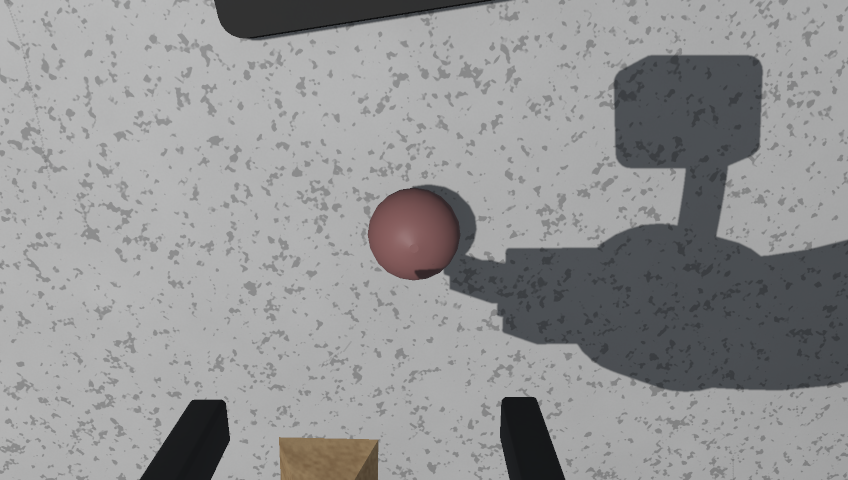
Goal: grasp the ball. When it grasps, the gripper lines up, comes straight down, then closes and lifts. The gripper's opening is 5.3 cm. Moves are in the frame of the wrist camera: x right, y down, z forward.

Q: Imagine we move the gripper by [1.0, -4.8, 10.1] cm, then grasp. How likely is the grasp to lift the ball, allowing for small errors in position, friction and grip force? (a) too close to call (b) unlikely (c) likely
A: b

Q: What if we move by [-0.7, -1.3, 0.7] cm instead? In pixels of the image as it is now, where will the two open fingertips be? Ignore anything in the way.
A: [206, 348] and [462, 346]

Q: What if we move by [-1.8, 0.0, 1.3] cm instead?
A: [162, 402] and [408, 400]

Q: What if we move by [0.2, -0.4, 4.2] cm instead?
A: [287, 357] and [486, 356]

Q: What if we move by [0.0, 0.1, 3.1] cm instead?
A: [270, 385] and [484, 383]
